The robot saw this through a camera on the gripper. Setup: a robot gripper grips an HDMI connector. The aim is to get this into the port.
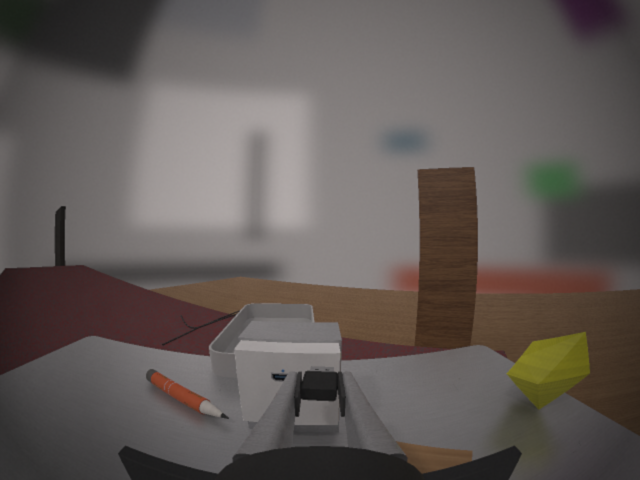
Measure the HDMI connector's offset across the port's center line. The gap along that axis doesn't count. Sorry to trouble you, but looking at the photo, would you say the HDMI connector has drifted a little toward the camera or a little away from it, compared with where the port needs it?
toward
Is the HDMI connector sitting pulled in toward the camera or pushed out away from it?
Pulled in toward the camera, 14.9 mm.
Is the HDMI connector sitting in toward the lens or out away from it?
in
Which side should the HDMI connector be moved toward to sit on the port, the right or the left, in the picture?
left
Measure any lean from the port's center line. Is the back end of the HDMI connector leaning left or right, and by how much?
Left, 5°
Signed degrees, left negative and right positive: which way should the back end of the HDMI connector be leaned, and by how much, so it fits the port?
+5°
